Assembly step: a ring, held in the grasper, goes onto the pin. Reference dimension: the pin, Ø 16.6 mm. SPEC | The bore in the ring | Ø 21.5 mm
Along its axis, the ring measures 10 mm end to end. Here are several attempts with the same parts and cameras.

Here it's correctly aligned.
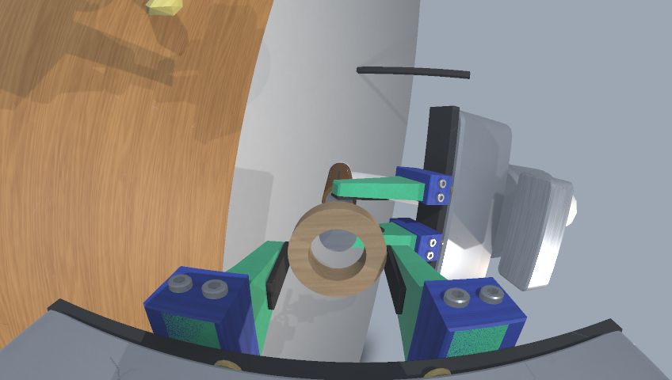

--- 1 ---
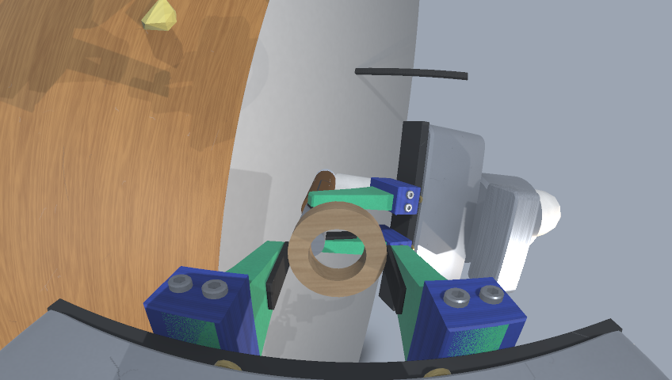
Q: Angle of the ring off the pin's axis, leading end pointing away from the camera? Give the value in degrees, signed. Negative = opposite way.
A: 0.0
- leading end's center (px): (337,245)
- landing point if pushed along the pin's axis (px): (338,223)

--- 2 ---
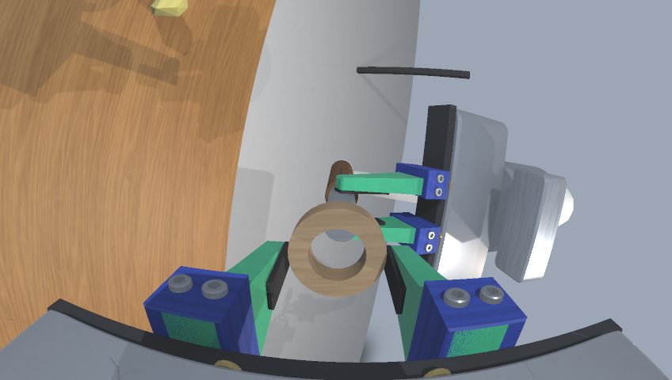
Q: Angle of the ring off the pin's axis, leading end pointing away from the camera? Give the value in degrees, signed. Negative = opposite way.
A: 0.1
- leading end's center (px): (337,245)
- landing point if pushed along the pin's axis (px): (338,228)

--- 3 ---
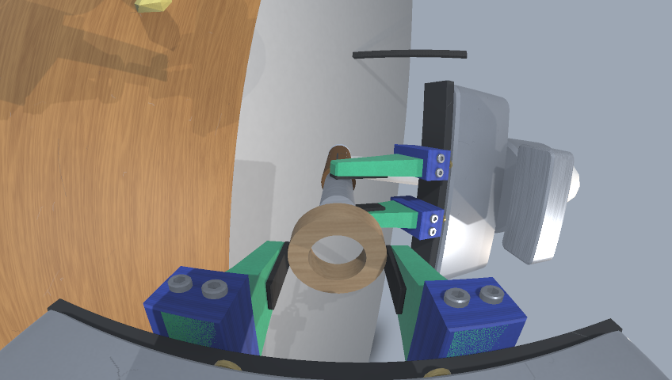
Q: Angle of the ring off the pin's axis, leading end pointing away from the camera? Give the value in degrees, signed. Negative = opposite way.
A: -9.3
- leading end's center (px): (337,243)
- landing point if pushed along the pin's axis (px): (337,229)

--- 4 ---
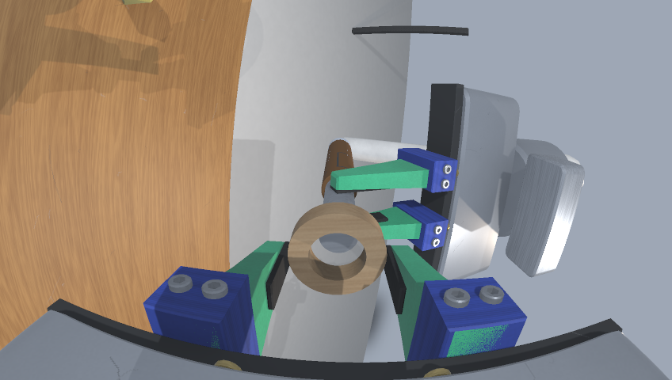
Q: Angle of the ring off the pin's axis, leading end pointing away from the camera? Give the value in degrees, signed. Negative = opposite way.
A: 0.0
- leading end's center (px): (337,244)
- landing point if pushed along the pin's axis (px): (337,236)
